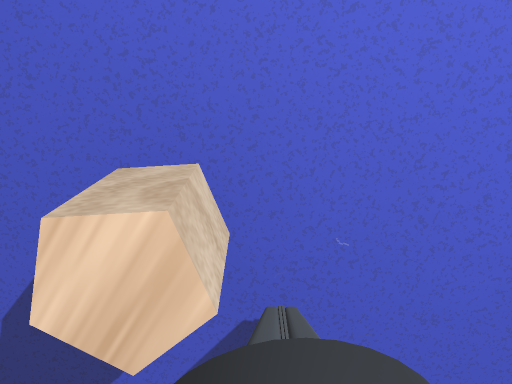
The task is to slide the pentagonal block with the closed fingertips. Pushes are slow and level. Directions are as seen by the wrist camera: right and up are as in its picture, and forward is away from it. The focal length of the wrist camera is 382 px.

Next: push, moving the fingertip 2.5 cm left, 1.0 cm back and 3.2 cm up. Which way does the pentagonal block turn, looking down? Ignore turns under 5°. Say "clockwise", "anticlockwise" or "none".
anticlockwise

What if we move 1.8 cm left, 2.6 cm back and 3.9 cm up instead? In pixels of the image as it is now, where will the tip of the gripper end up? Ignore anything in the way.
(216, 210)

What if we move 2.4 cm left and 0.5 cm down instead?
(204, 342)

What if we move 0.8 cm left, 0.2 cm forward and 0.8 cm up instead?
(255, 301)

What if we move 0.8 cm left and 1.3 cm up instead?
(255, 286)
